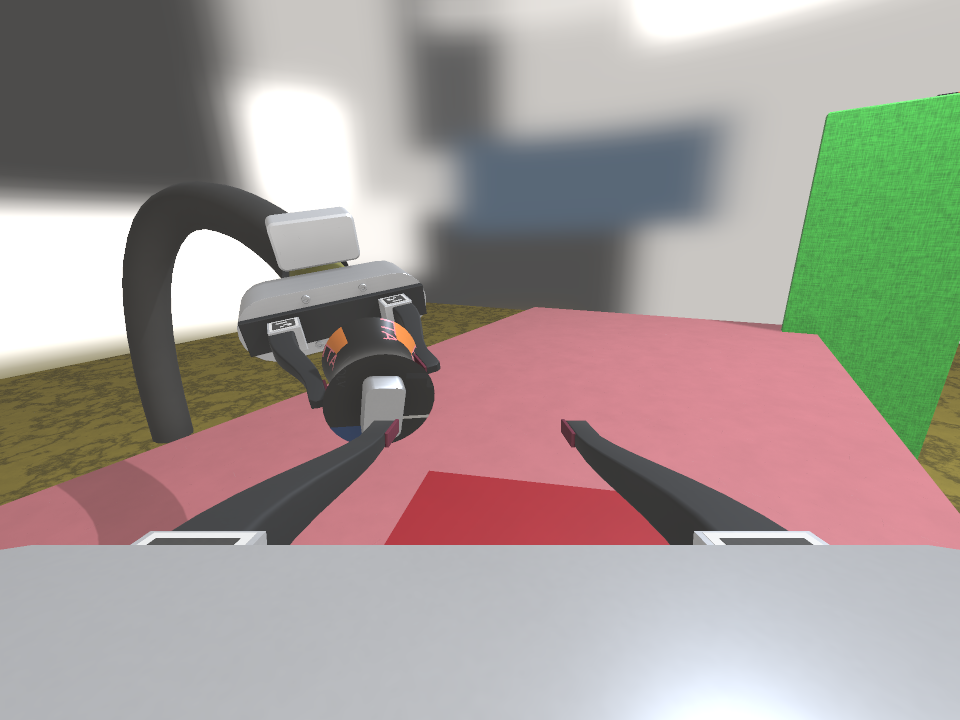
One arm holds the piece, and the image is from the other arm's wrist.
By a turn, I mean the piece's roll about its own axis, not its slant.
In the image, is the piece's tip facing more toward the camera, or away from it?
Toward
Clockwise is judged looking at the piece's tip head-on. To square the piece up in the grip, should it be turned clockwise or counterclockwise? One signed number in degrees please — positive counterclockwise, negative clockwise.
14.1
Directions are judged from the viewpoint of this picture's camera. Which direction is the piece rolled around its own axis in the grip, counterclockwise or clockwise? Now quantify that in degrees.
Clockwise, 14.1°
